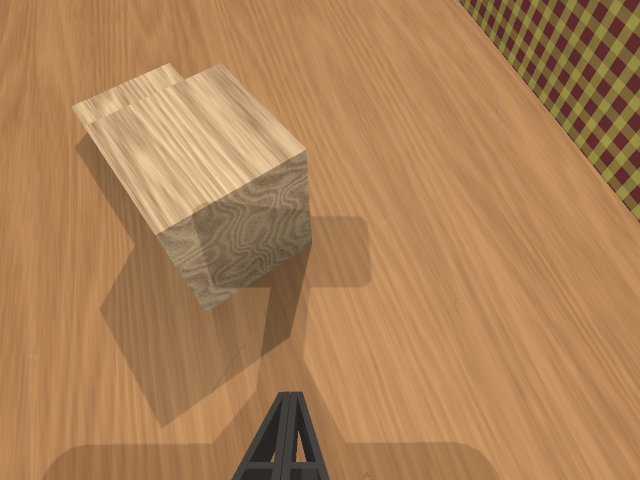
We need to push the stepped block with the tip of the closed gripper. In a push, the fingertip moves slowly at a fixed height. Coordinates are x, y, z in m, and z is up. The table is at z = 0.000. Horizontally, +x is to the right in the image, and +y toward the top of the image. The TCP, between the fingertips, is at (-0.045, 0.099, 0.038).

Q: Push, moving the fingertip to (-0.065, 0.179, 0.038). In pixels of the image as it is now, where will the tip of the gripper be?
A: (245, 185)

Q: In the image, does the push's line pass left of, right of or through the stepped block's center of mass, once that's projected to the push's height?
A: Right of it

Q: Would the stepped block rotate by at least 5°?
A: Yes
